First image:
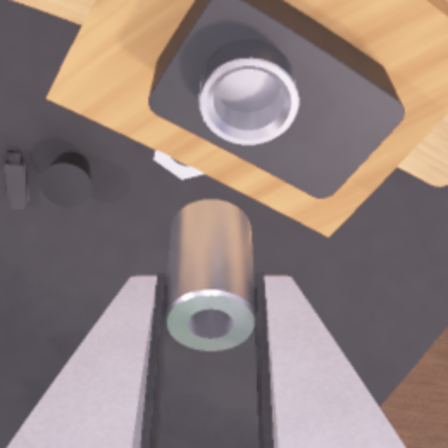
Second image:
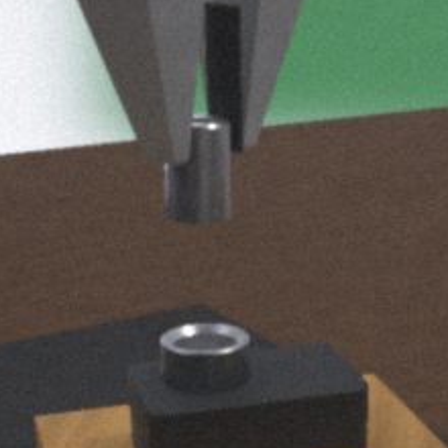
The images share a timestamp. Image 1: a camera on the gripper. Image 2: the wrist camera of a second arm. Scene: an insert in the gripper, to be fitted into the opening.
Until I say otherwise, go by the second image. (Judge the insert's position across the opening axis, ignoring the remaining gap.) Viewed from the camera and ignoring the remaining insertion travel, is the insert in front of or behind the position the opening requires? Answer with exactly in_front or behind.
in_front
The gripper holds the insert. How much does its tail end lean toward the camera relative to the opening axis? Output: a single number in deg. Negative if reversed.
0
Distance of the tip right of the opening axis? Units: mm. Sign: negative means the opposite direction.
-0.4
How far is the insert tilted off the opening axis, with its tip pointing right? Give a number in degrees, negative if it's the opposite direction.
-1
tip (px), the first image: [210, 231]
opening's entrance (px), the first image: [248, 104]
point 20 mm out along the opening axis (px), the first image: [251, 150]
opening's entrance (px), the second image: [205, 337]
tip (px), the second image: [198, 215]
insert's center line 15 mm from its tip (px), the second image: [197, 155]
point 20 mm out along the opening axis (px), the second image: [202, 265]
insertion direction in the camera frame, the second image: [-0.03, 0.93, 0.37]
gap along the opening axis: 36.1 mm
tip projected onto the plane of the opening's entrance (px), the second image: [204, 352]
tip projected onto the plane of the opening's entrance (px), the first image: [213, 132]
